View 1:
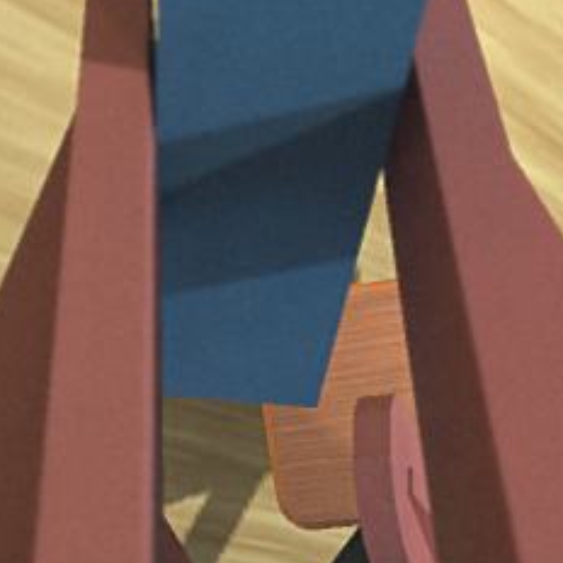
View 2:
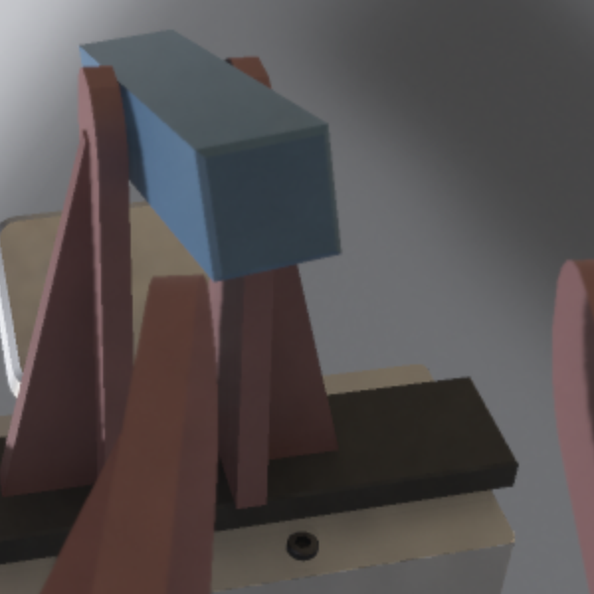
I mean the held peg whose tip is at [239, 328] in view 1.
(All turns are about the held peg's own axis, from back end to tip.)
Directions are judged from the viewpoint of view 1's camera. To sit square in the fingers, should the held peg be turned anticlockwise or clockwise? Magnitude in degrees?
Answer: 6° anticlockwise

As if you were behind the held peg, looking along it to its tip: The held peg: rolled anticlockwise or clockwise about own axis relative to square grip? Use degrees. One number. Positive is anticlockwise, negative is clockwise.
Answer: -6

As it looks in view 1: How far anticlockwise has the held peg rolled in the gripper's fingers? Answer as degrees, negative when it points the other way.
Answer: -6

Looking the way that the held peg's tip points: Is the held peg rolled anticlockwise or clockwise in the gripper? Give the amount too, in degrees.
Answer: 6° clockwise
